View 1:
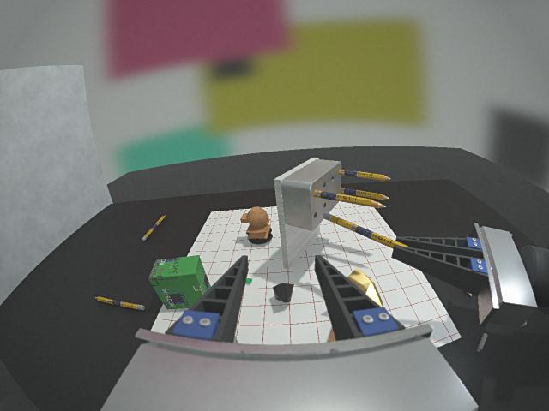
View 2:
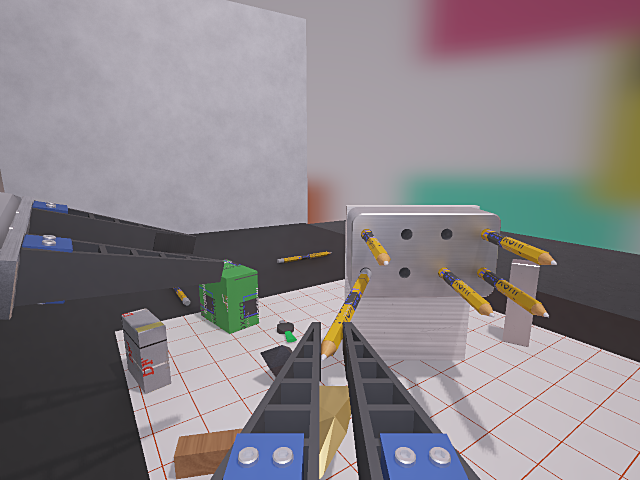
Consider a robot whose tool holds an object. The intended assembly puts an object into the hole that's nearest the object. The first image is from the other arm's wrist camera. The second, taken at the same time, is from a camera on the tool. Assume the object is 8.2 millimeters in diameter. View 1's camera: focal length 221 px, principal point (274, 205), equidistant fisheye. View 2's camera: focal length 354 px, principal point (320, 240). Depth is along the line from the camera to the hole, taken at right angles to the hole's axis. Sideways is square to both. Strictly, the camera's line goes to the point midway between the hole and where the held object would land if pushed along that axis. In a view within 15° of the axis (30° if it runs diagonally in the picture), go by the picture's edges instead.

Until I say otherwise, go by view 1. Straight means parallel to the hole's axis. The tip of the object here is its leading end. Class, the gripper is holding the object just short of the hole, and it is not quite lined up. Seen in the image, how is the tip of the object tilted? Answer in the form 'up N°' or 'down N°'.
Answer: up 9°
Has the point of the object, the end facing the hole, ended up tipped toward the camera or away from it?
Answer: Away from it
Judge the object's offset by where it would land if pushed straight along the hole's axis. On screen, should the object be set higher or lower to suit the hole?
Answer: lower
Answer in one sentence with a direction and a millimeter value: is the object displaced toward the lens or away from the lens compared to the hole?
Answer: It is displaced 3.0 mm toward the lens.
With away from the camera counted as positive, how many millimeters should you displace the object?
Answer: 3.0 mm
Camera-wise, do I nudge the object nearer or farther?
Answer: farther
